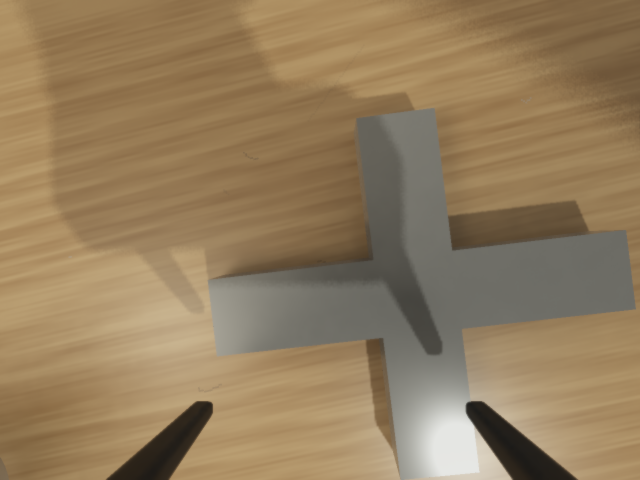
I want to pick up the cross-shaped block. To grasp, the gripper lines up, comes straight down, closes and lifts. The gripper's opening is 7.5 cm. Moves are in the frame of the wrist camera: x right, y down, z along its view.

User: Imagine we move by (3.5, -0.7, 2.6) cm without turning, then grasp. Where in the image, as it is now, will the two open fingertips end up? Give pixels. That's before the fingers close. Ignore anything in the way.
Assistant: (326, 360) and (536, 359)

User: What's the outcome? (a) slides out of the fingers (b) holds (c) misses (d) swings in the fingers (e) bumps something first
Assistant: b

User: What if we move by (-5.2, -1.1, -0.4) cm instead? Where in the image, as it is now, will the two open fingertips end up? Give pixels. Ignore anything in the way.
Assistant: (29, 375) and (287, 375)

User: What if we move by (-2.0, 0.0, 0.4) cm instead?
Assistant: (152, 403) and (395, 403)

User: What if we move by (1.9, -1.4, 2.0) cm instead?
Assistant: (282, 344) and (500, 343)

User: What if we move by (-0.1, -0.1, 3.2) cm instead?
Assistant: (232, 371) and (431, 370)
